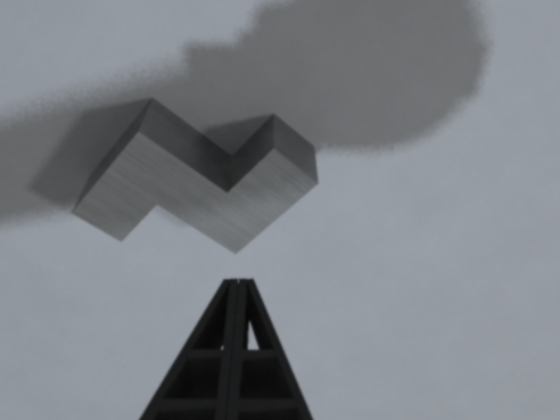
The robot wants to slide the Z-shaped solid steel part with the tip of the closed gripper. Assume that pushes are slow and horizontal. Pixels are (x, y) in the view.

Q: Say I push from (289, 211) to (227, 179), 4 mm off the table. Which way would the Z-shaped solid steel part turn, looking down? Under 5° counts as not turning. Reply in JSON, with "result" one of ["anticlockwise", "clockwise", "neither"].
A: {"result": "neither"}

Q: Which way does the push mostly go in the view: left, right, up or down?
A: left
